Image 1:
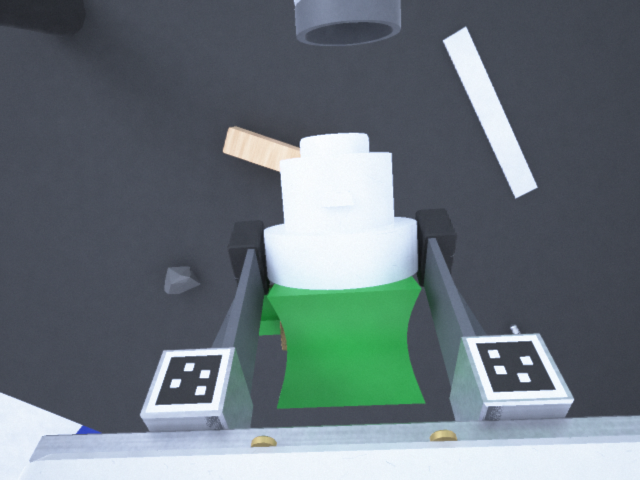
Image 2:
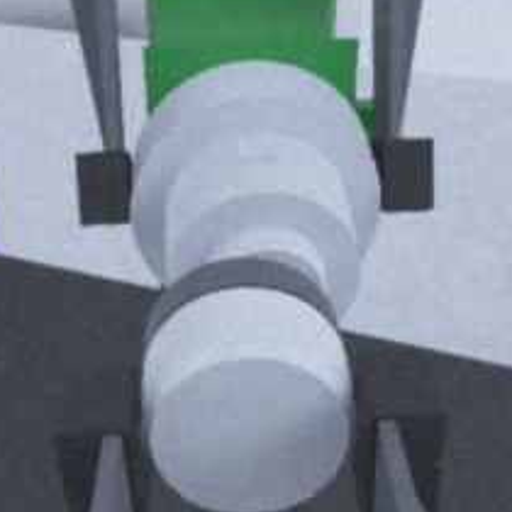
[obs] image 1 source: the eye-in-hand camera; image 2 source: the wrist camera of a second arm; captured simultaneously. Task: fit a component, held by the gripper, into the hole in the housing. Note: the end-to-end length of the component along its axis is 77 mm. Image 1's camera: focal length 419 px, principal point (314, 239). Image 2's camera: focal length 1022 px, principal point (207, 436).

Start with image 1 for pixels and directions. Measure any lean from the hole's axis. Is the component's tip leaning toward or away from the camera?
It's leaning away from the camera.

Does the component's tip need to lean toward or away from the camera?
It needs to lean toward the camera.

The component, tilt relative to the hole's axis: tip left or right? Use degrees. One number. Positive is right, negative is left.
-1

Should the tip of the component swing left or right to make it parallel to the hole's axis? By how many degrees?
Right, 1°

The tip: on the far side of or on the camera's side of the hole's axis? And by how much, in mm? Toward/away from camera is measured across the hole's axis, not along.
Far side, 9.4 mm

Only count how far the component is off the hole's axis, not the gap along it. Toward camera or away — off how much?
9.4 mm away from the camera.

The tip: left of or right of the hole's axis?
Left

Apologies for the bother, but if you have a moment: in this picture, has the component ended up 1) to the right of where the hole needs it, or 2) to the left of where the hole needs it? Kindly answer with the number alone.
2
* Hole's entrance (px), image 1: (348, 34)
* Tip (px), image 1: (333, 137)
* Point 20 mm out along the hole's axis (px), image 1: (350, 107)
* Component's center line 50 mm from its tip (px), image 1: (342, 286)
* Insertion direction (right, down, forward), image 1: [-0.06, -0.97, -0.23]
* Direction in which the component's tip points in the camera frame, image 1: [-0.07, -0.99, -0.14]
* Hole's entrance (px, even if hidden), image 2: (242, 343)
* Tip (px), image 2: (266, 299)
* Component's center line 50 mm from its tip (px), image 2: (249, 163)
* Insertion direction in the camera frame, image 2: [0.01, 0.62, -0.78]
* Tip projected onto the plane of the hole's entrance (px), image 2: (277, 391)
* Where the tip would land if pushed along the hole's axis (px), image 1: (329, 43)

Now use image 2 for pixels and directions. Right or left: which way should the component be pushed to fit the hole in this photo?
It should be pushed to the left.

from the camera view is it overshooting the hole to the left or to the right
to the right
